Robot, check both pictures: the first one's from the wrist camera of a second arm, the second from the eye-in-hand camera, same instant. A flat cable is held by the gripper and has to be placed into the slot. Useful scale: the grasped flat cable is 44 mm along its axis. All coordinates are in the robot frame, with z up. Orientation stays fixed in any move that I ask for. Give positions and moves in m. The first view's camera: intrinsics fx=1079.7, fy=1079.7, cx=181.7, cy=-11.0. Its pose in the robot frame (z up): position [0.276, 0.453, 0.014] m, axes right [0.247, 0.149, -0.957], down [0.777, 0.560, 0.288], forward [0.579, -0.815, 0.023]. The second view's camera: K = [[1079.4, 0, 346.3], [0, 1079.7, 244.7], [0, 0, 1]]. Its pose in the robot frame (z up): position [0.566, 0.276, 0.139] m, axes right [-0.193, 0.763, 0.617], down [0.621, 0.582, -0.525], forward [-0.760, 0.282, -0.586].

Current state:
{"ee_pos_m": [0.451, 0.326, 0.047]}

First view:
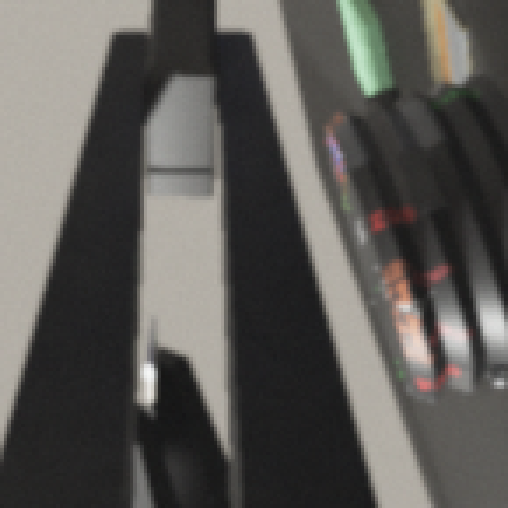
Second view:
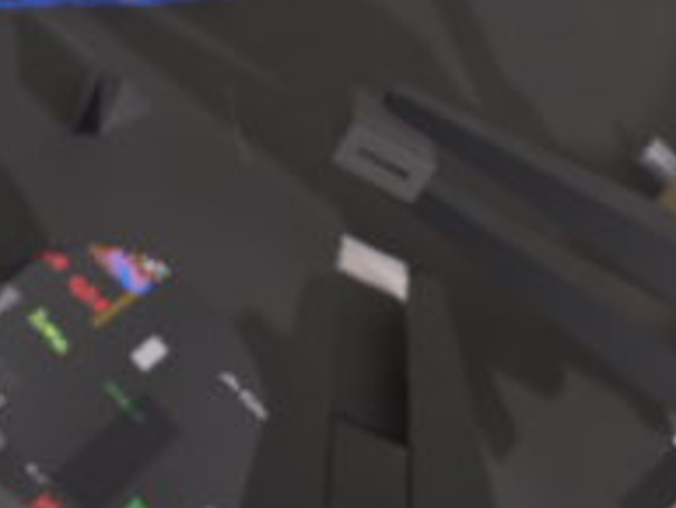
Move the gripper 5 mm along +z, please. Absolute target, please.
[0.451, 0.326, 0.052]
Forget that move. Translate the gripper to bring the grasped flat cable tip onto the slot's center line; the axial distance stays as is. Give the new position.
[0.452, 0.332, 0.042]
